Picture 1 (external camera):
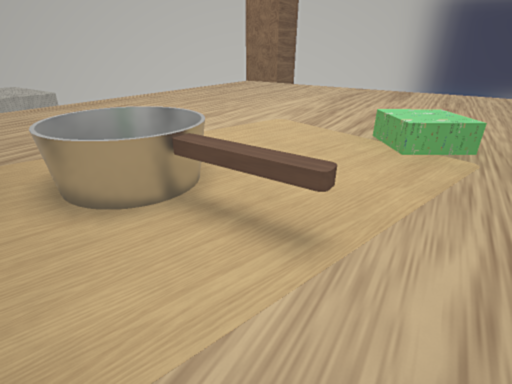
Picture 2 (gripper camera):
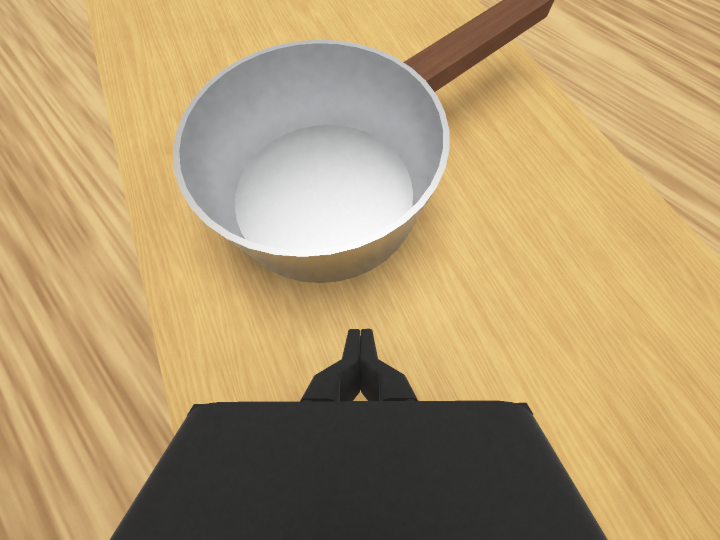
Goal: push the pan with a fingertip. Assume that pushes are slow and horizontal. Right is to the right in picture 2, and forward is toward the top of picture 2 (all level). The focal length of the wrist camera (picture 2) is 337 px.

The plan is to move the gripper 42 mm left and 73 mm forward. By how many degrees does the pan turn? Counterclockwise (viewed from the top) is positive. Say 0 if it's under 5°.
-14

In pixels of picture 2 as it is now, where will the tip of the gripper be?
(288, 217)

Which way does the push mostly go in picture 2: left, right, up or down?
up

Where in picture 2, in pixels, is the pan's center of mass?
(330, 169)

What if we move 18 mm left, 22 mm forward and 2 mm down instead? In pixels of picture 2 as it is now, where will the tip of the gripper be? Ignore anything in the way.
(326, 304)
